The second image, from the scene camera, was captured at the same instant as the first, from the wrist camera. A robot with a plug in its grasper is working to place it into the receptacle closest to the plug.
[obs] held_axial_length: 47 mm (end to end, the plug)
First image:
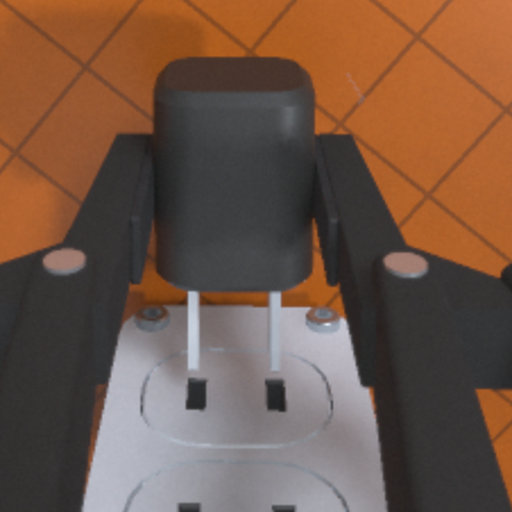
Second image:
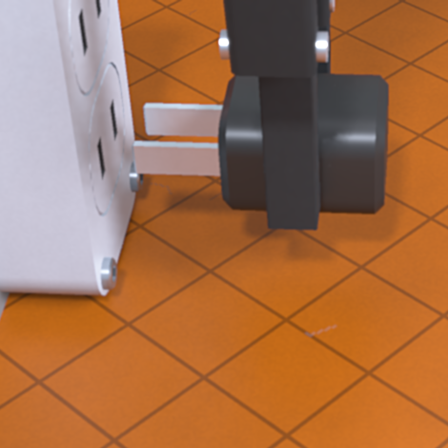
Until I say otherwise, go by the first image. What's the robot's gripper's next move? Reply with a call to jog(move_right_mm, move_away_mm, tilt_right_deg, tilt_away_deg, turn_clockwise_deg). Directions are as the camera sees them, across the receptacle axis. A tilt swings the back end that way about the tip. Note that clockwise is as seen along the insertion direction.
jog(0.3, 0.3, 0, 0, 0)
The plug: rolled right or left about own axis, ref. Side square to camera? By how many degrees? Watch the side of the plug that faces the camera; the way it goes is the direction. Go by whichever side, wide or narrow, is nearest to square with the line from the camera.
0°
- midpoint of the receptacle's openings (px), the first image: [236, 394]
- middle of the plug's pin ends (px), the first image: [234, 360]
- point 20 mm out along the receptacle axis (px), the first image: [236, 277]
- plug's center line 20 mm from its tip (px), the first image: [233, 241]
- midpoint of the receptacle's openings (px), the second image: [107, 138]
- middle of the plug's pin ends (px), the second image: [139, 137]
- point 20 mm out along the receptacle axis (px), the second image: [211, 141]
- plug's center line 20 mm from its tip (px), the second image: [244, 140]
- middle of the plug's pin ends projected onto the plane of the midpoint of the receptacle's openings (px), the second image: [107, 136]
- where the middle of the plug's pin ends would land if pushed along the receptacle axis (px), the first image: [234, 395]
